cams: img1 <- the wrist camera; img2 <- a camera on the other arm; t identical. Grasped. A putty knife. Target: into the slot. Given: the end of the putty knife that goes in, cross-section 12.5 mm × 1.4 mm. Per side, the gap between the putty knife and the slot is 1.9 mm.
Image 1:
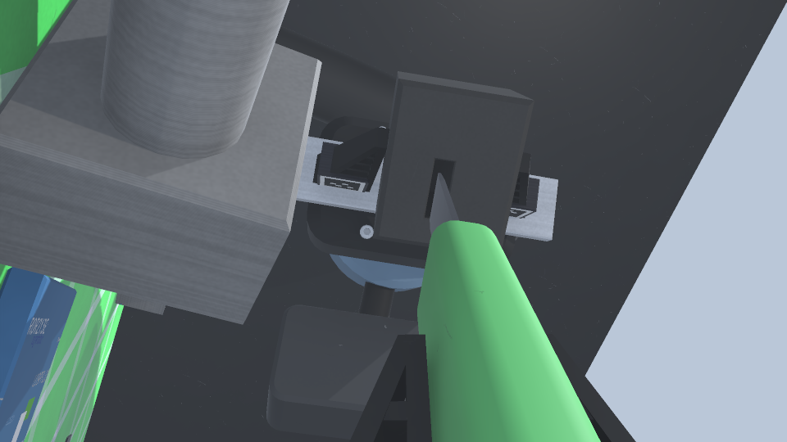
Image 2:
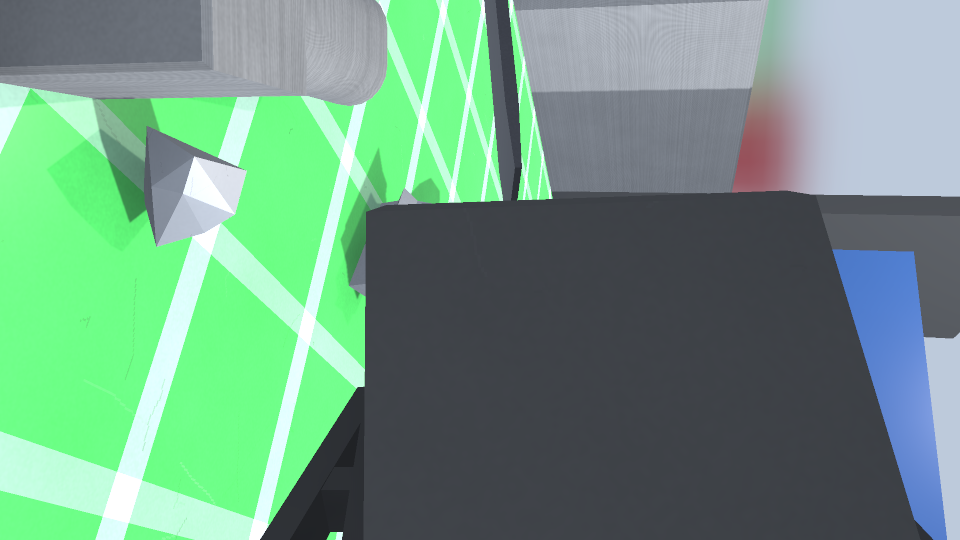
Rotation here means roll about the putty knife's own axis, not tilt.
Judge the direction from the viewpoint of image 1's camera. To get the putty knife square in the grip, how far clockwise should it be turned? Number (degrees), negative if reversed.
-9.5
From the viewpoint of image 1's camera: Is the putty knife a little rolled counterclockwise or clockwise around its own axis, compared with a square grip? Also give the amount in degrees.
9.5 degrees clockwise
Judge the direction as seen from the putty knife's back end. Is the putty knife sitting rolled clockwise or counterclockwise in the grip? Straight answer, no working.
Clockwise
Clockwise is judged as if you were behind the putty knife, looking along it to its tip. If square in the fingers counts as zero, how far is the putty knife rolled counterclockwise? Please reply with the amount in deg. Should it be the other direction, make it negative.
-9.5
